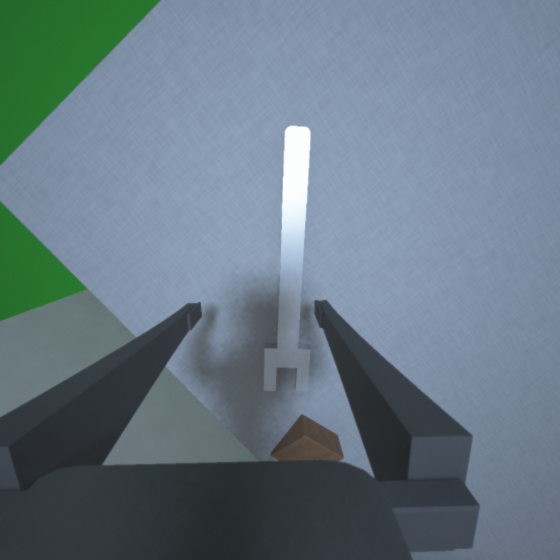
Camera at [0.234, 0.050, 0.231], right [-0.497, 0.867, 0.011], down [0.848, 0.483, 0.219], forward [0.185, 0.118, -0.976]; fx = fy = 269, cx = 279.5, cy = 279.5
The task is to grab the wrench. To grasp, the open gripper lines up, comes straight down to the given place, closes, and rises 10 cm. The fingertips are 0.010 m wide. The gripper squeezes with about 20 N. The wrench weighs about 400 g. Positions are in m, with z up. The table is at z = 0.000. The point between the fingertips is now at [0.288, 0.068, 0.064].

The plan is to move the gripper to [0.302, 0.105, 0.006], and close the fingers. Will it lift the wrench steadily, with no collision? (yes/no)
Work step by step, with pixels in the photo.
Open fingertips: [250, 320] and [332, 318]
Their height above the table: 0.006 m
Way in: clear.
The fingers overlap it by 0.005 m from their tips.
Width at the pads: 0.018 m
Once gripped, the pads press on it head-on.
Weight: about 400 g
Center of mass: [290, 283], 0.033 m horizontally from the middle of where it's gripped
The pads can hold that.
Answer: yes

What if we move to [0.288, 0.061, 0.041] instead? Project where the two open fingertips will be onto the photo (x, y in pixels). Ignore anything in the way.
[201, 294] and [302, 292]

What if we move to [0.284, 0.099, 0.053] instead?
[249, 319] and [353, 316]
